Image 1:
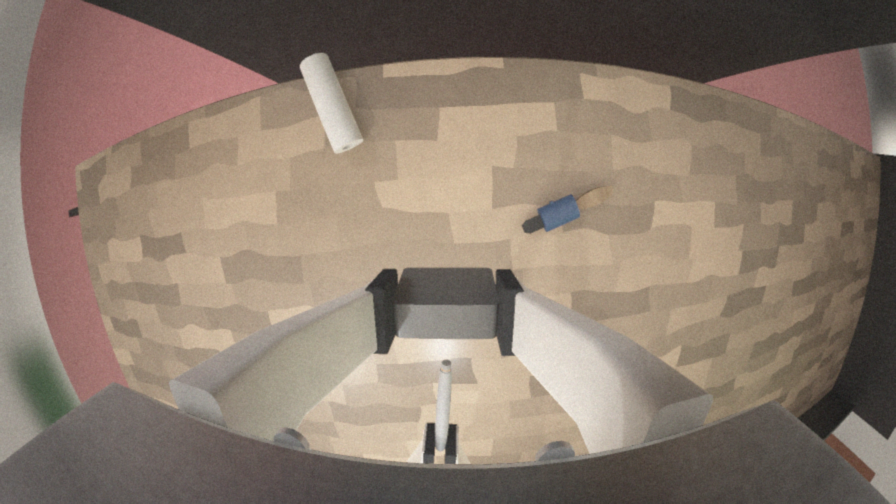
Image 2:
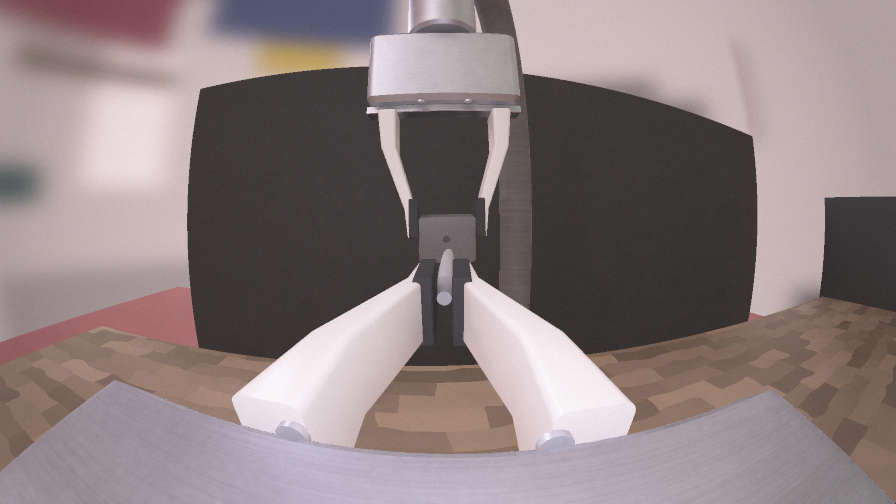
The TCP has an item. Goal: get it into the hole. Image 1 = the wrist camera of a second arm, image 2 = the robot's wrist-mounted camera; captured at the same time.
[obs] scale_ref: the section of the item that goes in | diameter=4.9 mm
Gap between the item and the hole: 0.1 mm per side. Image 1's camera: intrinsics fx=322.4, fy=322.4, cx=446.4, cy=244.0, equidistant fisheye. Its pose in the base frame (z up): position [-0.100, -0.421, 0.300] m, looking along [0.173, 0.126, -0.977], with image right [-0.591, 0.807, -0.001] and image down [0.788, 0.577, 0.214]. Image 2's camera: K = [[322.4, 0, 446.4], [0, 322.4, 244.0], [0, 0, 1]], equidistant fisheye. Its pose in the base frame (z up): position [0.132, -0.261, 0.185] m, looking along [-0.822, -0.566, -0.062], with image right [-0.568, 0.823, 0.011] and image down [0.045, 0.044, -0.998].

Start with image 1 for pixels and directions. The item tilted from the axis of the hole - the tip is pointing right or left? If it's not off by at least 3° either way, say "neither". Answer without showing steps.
right

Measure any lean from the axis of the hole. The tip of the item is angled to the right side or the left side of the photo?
It is angled to the right side.

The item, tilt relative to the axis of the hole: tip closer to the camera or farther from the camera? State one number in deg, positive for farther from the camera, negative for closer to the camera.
0

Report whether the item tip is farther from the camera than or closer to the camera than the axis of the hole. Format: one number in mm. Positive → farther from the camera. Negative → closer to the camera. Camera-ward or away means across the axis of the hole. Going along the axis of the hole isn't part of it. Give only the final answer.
2.9

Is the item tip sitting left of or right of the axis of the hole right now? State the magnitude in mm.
0.1 mm right
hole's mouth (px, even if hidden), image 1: [445, 318]
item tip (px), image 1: [446, 362]
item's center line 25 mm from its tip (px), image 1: [444, 396]
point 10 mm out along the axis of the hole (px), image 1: [445, 336]
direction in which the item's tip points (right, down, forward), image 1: [0.05, -0.93, -0.35]
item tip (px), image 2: [448, 252]
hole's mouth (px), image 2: [446, 239]
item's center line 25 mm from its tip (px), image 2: [447, 263]
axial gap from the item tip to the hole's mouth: 28.1 mm
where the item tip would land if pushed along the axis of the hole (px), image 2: [446, 243]
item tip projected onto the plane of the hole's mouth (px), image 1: [445, 314]

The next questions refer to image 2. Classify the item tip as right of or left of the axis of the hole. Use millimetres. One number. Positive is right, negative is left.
0.0

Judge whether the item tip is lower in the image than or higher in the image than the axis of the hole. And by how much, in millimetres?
2.9 mm lower
